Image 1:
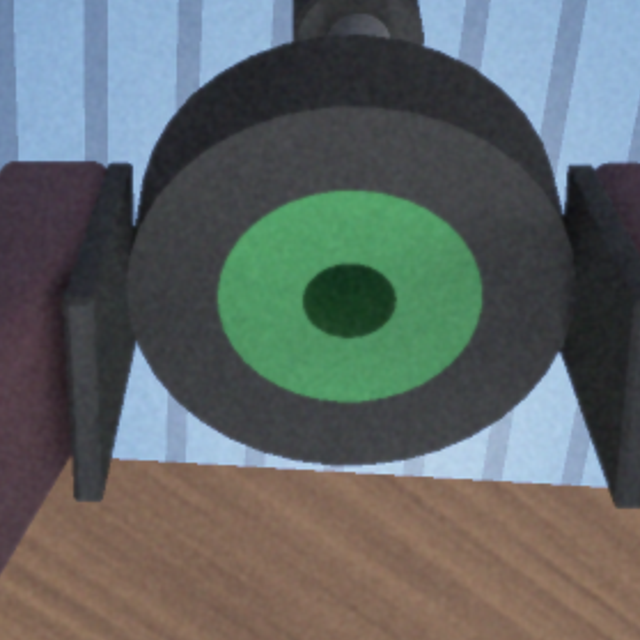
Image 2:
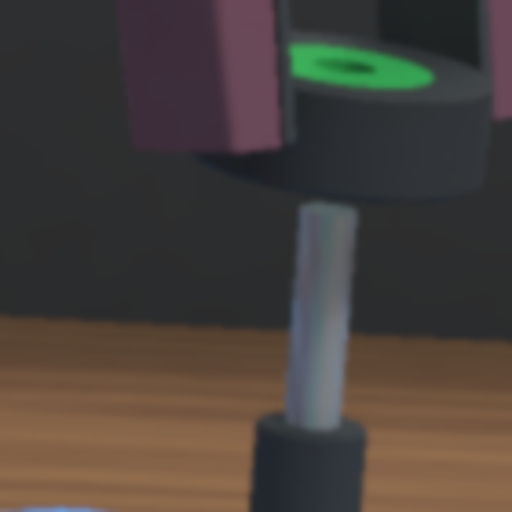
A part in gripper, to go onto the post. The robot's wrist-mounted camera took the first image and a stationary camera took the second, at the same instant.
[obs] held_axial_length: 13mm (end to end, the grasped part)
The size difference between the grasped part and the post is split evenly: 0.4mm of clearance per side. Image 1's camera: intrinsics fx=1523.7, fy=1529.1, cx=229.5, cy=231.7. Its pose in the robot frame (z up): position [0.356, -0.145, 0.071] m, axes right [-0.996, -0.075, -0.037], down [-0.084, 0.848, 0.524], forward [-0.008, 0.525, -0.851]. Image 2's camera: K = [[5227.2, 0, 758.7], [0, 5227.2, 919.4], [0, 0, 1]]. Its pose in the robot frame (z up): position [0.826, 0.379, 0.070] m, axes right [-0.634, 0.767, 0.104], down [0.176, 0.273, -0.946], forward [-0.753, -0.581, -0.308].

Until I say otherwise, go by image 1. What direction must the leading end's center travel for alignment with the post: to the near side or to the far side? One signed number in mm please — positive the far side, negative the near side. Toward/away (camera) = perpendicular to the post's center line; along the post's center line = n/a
-1.6
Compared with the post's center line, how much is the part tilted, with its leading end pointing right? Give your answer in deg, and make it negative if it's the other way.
1
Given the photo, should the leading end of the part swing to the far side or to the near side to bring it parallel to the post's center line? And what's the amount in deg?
3 deg to the far side
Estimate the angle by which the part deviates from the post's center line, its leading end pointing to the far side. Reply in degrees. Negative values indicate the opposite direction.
-3
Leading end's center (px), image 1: (346, 216)
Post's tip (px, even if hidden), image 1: (368, 167)
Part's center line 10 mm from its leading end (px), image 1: (348, 281)
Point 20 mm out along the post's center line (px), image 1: (377, 284)
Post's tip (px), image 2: (328, 209)
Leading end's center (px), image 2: (332, 166)
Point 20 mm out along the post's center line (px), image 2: (341, 53)
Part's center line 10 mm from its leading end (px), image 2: (341, 88)
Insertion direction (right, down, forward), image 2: [-0.10, 0.95, 0.31]
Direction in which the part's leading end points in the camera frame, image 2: [-0.15, 0.93, 0.34]
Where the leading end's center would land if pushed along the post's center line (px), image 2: (328, 213)
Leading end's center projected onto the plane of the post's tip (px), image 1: (344, 183)
